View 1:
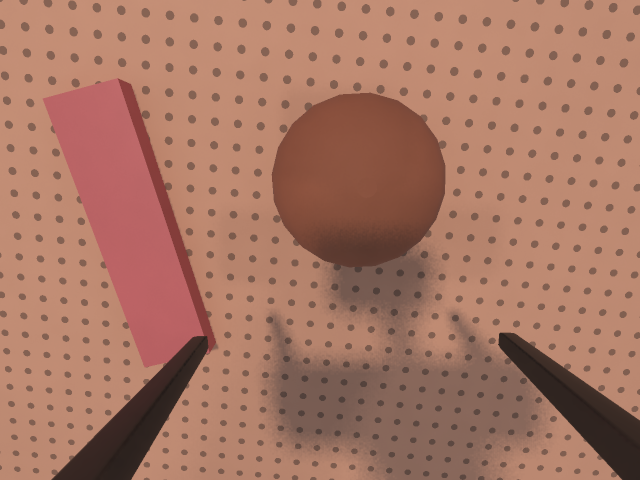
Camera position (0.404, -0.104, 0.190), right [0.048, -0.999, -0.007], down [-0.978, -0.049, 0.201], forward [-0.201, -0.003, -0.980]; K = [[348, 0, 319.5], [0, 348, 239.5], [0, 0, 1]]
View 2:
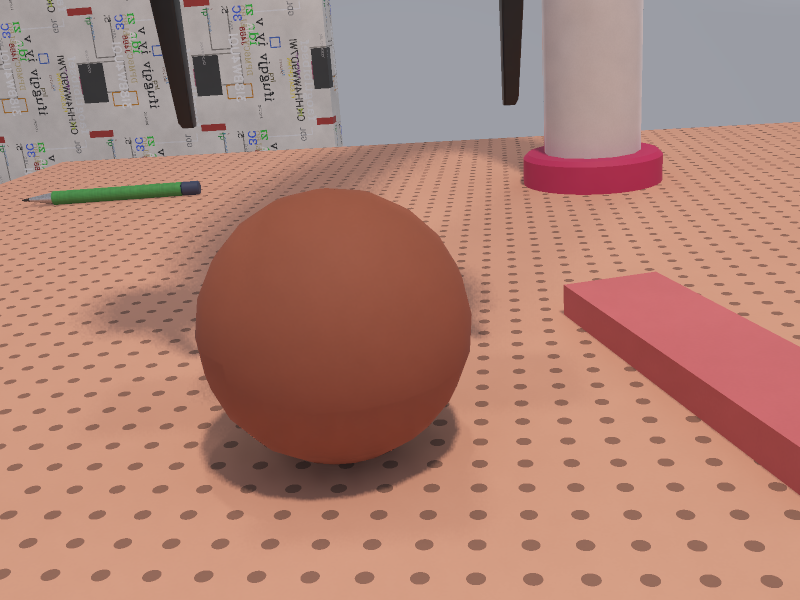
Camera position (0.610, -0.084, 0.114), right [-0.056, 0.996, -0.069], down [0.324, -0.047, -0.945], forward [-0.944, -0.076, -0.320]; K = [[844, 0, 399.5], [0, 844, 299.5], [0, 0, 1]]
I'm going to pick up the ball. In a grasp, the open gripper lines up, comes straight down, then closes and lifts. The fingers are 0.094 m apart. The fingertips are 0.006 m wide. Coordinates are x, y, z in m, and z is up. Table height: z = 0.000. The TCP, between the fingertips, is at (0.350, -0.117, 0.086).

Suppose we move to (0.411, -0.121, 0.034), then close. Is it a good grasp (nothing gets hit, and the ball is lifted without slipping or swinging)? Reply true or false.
true

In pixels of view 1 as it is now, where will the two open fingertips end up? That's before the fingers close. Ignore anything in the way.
(253, 157) and (469, 154)
